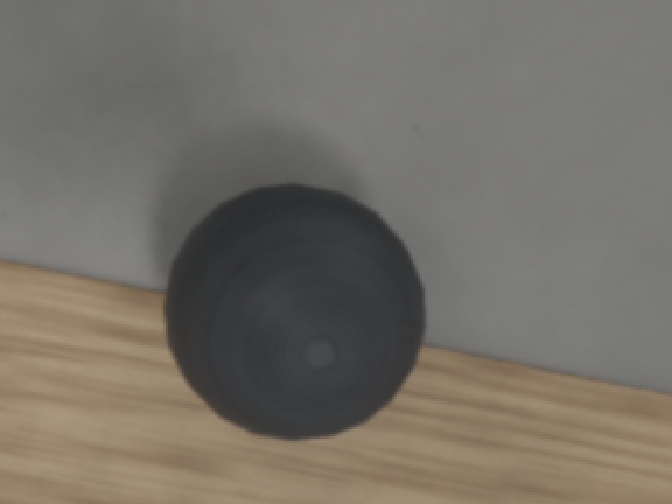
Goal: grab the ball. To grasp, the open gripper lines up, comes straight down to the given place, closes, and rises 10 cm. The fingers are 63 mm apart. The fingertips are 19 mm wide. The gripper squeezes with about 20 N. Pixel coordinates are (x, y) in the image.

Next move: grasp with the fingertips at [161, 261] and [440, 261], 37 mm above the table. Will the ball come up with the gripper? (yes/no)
yes
